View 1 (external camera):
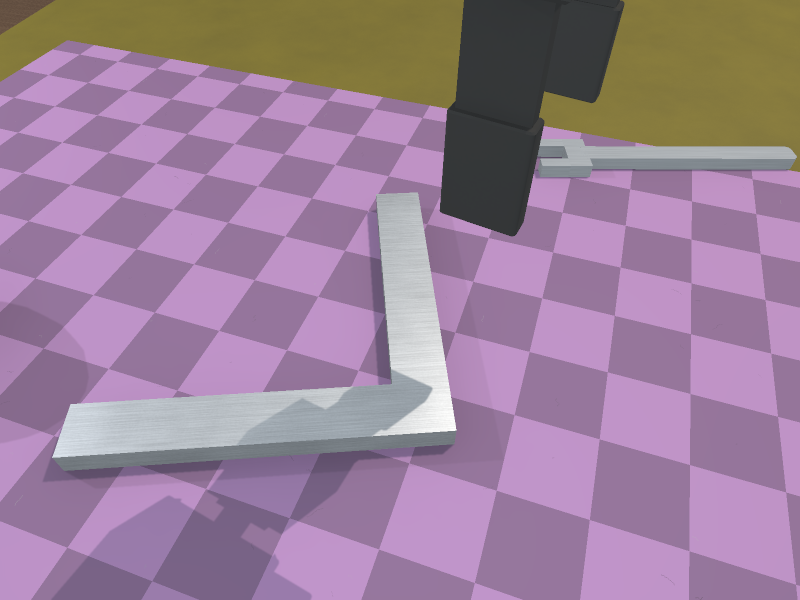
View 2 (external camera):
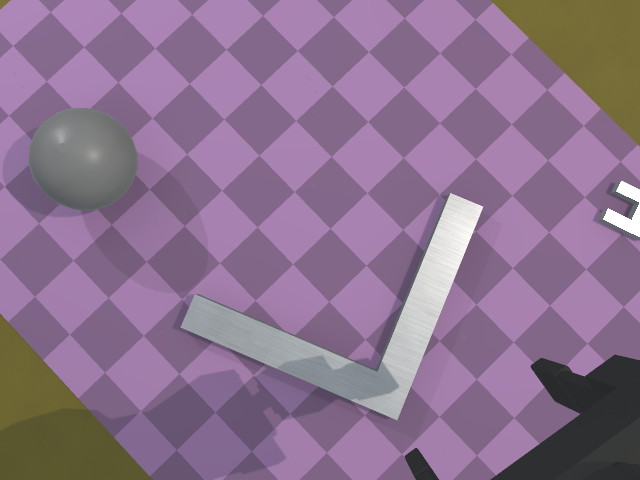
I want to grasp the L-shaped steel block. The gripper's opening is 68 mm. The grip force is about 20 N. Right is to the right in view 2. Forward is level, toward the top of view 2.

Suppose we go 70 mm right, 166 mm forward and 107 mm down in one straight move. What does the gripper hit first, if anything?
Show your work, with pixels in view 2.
Path of the gripper's tip: [486, 424] to [540, 142]
Height above the table: 123 mm to 17 mm
Nothing is in the way.
Answer: Nothing
